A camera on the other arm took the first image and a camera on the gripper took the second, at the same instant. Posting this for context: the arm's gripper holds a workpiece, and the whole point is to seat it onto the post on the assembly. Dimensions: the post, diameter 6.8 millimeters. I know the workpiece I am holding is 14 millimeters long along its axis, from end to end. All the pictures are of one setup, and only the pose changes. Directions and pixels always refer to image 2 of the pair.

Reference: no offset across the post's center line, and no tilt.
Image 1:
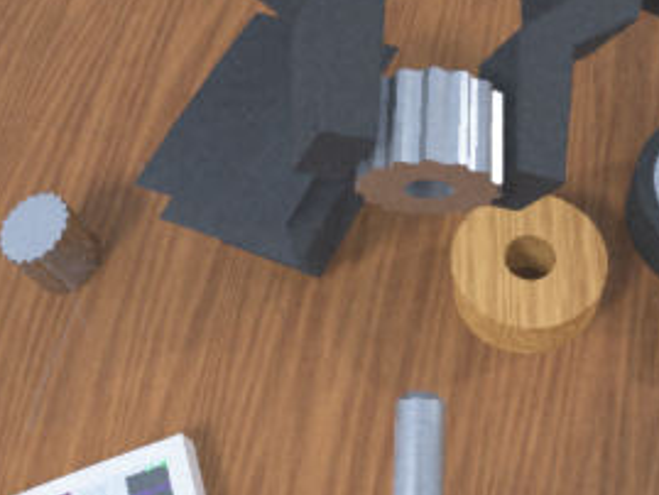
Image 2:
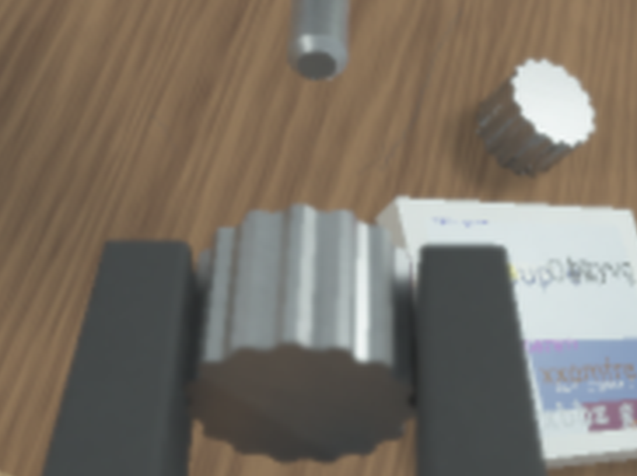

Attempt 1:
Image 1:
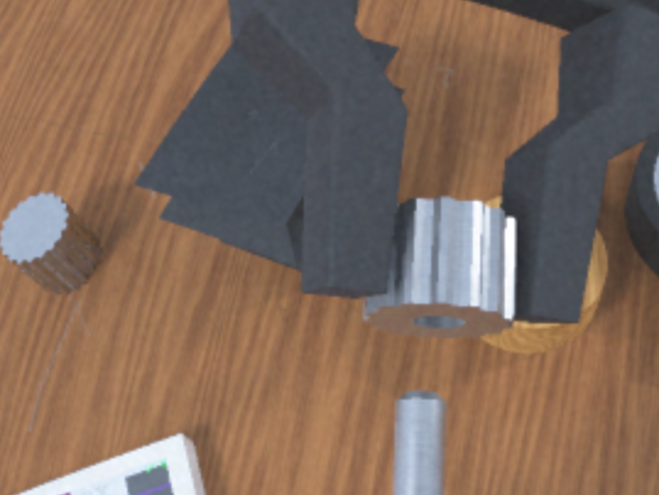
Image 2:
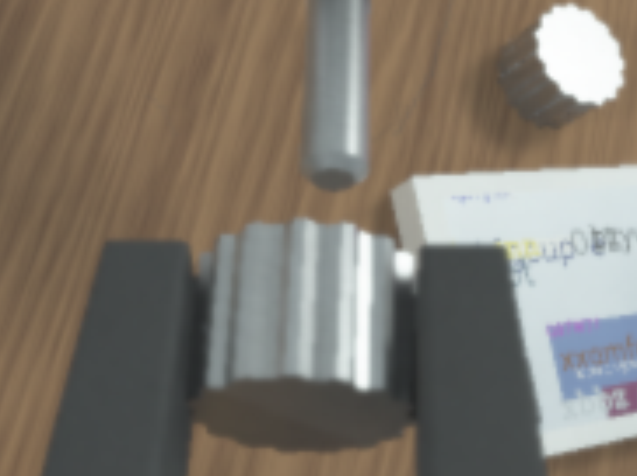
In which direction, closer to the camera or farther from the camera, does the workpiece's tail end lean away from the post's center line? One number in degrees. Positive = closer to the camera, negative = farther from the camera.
0.0

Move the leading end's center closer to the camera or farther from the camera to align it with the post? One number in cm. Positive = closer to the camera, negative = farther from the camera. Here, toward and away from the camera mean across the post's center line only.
0.01

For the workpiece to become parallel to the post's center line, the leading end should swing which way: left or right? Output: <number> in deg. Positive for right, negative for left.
-0.5
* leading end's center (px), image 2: [307, 273]

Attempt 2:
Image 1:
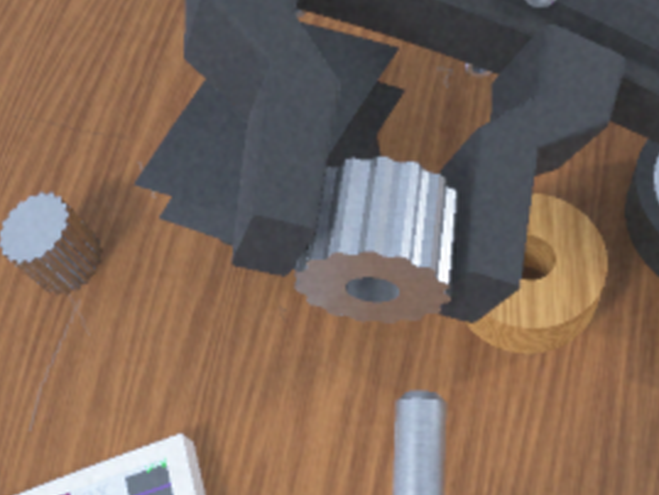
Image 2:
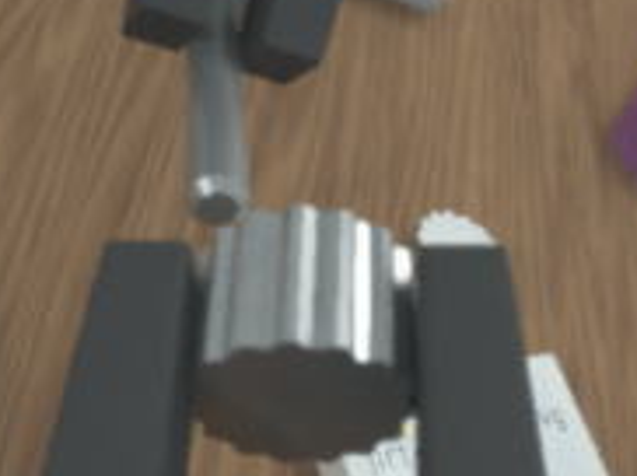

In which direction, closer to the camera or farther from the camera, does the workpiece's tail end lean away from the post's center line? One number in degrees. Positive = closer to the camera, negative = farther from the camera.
-9.7

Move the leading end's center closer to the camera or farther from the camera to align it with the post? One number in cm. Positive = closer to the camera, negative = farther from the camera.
-0.15

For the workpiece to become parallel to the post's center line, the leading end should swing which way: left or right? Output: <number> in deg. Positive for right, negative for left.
-7.4
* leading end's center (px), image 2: [305, 276]

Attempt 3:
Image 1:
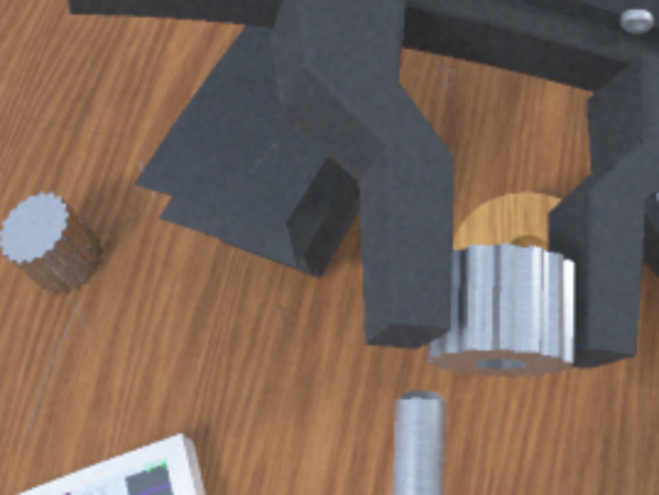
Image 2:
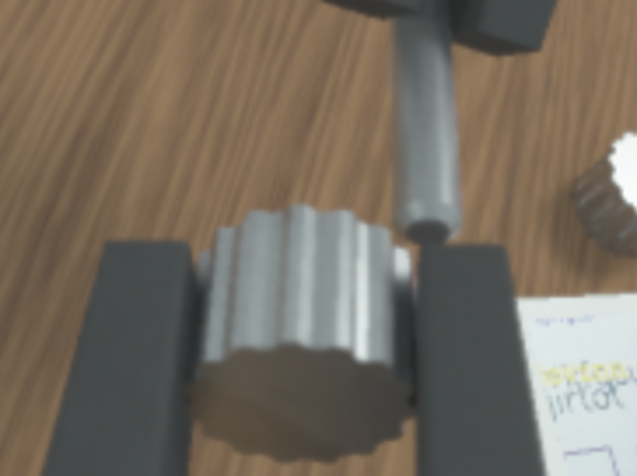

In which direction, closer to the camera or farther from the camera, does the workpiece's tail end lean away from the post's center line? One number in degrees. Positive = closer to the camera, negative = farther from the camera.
0.0

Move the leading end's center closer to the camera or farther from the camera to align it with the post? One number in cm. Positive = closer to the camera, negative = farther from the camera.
0.03

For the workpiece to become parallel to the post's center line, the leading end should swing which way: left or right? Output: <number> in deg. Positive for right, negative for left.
0.0
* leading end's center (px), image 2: [305, 276]
